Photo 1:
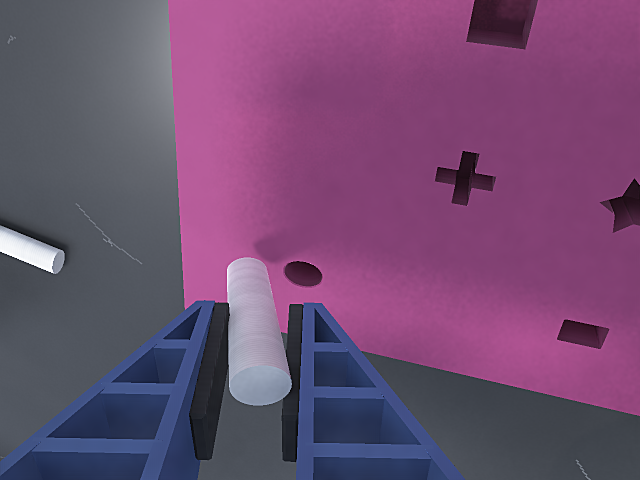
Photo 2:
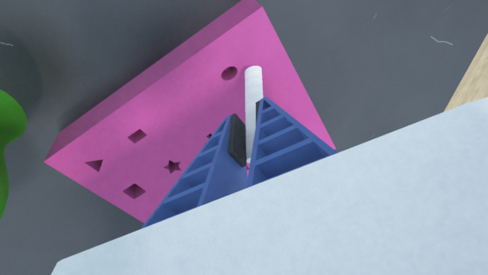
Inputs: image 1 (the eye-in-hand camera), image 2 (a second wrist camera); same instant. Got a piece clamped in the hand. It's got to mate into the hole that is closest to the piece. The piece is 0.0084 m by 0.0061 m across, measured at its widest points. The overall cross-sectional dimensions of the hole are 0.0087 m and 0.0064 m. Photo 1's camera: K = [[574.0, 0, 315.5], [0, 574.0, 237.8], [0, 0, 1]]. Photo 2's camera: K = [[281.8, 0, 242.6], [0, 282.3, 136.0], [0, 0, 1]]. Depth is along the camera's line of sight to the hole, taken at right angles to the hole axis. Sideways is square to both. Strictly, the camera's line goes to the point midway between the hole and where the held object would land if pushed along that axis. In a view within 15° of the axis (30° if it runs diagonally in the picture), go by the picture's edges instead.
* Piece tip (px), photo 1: [247, 271]
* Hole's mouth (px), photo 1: [302, 274]
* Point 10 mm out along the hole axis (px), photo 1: [289, 300]
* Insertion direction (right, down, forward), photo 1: [0.25, -0.48, 0.84]
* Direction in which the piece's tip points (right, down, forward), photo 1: [-0.15, -0.28, 0.95]
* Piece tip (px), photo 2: [253, 70]
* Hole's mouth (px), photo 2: [229, 73]
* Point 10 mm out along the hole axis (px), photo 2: [233, 82]
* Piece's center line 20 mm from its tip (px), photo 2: [254, 105]
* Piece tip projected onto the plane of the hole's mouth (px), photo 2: [249, 65]
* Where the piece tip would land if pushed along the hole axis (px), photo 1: [257, 255]

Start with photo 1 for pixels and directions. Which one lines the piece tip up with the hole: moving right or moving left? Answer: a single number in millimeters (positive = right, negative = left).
+10.7

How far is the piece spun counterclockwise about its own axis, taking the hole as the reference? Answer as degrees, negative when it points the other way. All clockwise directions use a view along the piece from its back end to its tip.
+3

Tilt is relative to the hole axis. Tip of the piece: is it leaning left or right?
Left.

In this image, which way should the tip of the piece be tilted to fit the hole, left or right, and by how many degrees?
Right, 14 degrees

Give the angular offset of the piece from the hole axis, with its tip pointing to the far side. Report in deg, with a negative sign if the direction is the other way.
+23

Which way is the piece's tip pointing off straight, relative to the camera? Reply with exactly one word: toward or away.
away
